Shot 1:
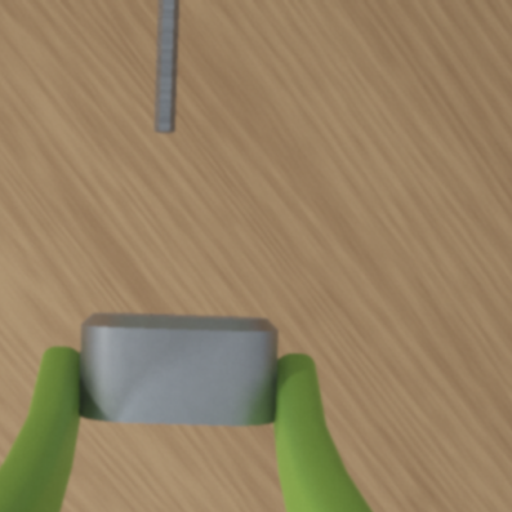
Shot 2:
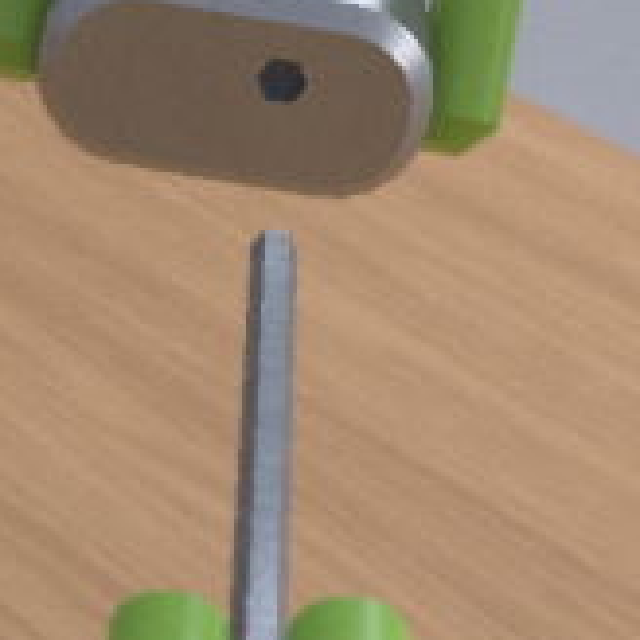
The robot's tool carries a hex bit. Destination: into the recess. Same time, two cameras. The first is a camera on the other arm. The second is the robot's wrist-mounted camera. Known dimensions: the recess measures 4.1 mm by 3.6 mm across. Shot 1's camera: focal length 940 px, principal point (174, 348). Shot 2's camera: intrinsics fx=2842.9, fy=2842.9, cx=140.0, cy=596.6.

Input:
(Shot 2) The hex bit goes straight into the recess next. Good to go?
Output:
Yes. It's lined up and straight, so push it straight in.
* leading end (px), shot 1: (164, 132)
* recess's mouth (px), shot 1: (158, 315)
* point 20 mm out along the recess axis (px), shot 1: (161, 185)
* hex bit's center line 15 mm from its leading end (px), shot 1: (167, 32)
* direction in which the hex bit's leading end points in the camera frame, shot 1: [-0.03, 1.00, 0.07]
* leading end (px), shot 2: (273, 247)
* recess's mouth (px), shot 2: (281, 81)
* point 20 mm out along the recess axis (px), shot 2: (278, 194)
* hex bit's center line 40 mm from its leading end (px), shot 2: (260, 563)
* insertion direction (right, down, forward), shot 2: [0.05, -0.56, 0.83]
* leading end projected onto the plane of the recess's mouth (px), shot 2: (279, 81)
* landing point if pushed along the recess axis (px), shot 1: (159, 315)
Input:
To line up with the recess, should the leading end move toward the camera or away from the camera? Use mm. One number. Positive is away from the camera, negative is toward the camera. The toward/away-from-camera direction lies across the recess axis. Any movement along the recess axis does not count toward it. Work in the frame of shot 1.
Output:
-0.1
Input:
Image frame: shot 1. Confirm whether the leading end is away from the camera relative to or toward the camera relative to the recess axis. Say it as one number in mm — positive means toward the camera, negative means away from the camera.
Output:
-0.1
